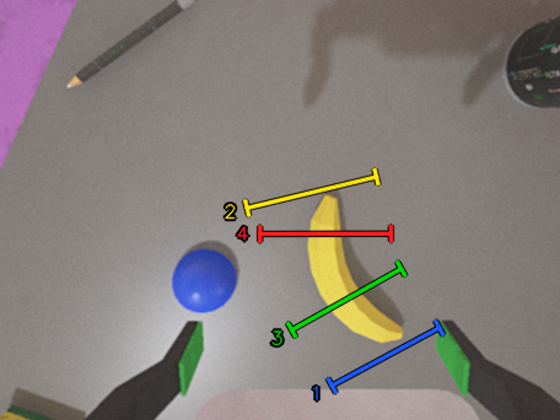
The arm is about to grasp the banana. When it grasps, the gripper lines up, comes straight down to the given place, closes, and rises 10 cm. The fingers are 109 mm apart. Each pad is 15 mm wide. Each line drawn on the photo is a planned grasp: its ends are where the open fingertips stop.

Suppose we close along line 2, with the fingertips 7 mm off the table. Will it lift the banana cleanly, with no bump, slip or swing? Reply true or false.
false
